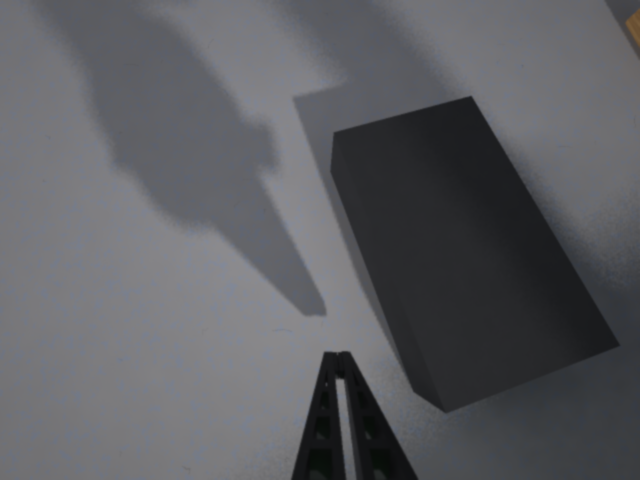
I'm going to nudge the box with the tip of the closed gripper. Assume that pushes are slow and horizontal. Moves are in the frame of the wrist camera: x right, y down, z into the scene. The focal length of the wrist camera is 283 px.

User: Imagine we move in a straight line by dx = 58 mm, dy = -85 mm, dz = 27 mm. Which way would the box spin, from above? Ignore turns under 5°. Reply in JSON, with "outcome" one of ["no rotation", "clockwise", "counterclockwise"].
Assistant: {"outcome": "clockwise"}

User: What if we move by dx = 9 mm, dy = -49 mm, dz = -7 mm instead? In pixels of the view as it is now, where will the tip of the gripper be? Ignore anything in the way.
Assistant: [357, 256]

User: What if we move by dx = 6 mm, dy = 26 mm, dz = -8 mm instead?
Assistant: [350, 420]

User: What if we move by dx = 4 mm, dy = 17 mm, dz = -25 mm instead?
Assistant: [350, 424]

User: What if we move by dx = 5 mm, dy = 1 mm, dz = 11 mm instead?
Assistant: [344, 350]
